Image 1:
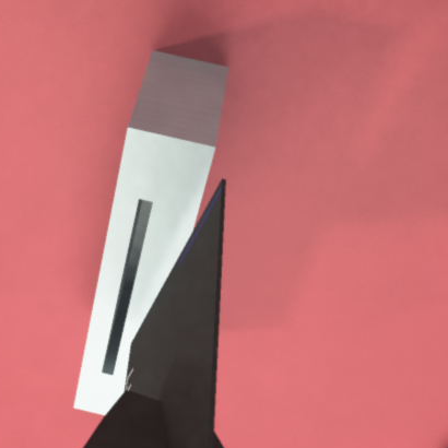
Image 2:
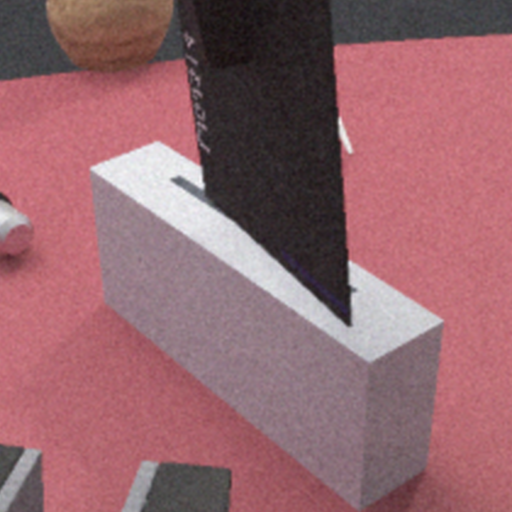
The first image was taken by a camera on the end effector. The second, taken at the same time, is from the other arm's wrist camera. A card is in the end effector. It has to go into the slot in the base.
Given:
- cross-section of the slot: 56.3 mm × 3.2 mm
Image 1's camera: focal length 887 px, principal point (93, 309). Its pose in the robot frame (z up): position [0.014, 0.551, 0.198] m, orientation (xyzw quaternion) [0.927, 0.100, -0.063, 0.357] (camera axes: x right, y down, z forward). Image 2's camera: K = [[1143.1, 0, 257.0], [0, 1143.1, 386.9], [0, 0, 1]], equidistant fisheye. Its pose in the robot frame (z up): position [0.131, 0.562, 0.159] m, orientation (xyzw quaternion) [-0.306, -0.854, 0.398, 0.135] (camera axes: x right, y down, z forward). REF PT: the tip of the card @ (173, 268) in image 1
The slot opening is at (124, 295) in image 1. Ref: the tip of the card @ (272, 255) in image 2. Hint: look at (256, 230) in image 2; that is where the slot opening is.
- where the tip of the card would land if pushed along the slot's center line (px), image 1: (177, 251)
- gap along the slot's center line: 6.4 mm
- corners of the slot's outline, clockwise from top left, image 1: (138, 198), (153, 201), (113, 375), (101, 372)
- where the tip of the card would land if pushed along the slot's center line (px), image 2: (272, 284)
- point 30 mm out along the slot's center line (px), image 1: (102, 383)
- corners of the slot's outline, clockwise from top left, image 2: (168, 179), (180, 175), (358, 290), (346, 296)
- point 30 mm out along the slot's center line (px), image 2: (254, 94)
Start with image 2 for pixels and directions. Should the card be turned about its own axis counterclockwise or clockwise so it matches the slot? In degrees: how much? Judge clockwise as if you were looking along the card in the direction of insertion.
counterclockwise, 10.6°
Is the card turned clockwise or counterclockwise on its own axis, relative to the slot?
clockwise
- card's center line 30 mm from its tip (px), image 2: (255, 108)
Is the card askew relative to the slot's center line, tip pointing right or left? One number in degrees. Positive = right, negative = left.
+5.0
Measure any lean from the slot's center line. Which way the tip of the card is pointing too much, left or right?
It points too much to the right.
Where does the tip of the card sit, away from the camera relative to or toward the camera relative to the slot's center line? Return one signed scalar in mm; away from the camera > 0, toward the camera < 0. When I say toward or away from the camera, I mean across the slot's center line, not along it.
-18.7
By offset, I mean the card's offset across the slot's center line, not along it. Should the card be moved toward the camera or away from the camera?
away from the camera
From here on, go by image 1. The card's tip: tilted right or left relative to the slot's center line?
left
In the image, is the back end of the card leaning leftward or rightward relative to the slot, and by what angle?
Rightward, 3.6°
